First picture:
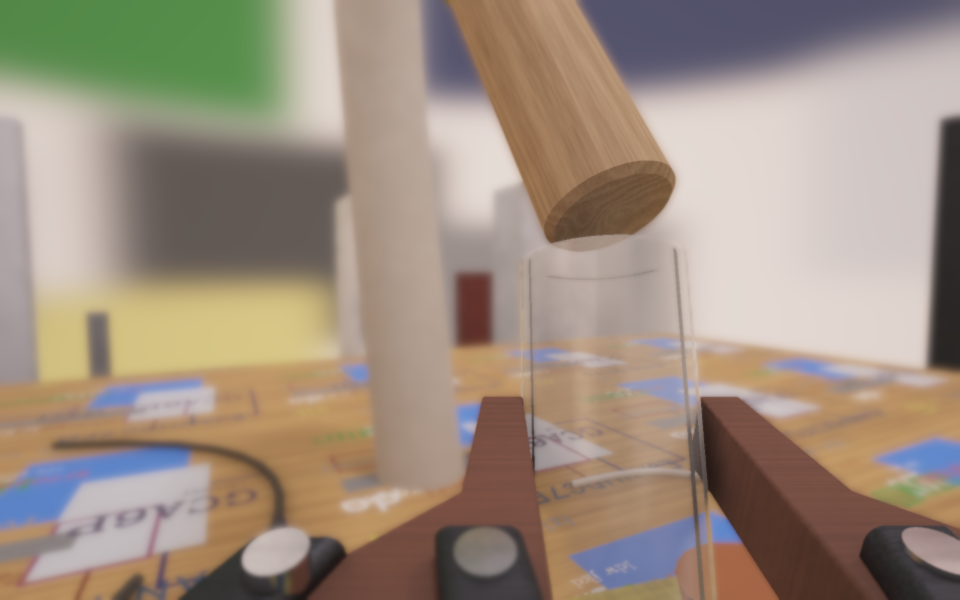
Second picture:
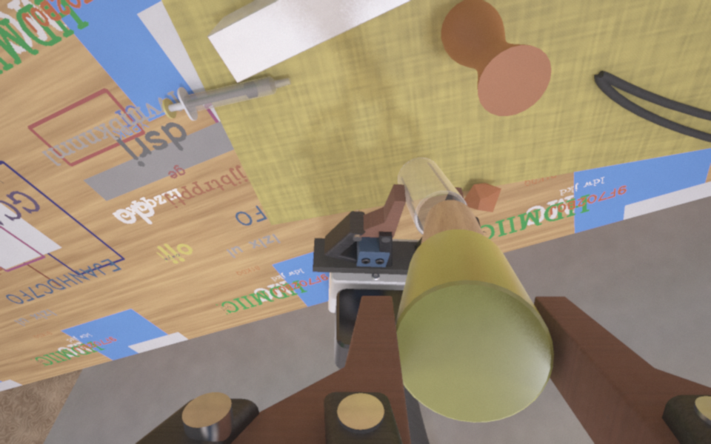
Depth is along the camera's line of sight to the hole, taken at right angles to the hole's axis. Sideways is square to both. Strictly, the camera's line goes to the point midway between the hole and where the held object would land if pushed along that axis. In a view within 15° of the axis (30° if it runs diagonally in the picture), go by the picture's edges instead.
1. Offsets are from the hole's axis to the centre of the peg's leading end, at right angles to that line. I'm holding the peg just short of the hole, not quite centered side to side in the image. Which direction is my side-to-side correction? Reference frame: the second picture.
Leftward.
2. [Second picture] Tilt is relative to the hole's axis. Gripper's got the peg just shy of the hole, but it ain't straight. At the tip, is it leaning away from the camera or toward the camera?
Away
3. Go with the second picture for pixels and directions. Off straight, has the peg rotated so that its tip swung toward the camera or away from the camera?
Away from the camera
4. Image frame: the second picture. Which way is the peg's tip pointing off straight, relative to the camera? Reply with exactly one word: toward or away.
away
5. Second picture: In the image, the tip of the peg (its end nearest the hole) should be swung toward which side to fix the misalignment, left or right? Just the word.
left
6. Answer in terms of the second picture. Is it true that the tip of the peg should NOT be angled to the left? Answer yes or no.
no
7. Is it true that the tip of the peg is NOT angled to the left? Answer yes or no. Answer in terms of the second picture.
yes
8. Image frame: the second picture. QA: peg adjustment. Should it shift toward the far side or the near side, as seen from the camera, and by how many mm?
Near side, 1 mm
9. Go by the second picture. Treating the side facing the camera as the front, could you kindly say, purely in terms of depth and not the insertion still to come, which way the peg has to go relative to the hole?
Toward the front
